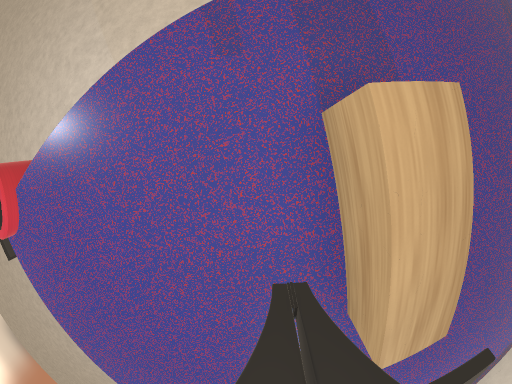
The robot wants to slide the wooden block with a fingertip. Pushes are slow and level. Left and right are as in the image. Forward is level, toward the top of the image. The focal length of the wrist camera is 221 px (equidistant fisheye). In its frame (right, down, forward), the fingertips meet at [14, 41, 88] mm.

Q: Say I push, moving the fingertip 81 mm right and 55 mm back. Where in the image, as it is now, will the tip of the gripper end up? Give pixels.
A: [404, 341]

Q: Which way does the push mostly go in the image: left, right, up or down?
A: right

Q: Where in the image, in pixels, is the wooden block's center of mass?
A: [402, 233]

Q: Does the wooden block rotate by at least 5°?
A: Yes
